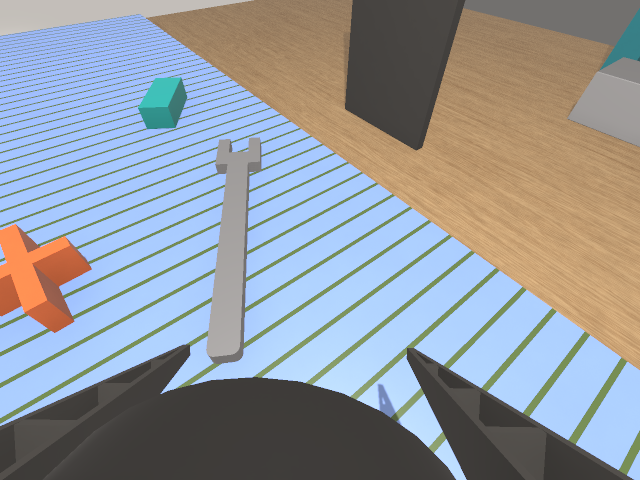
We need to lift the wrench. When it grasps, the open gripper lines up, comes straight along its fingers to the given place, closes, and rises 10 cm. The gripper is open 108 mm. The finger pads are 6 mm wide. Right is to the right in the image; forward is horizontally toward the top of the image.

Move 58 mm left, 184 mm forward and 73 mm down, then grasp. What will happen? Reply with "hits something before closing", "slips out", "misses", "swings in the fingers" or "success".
success

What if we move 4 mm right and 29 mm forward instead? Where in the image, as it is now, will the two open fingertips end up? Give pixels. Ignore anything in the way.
(211, 298) and (403, 301)

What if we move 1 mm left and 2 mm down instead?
(190, 351) and (404, 355)

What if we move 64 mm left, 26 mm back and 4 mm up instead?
(23, 404) and (273, 408)

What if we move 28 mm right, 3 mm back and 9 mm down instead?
(248, 363) and (458, 366)

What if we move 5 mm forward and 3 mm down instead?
(194, 343) and (403, 346)

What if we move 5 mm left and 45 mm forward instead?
(201, 275) and (383, 278)
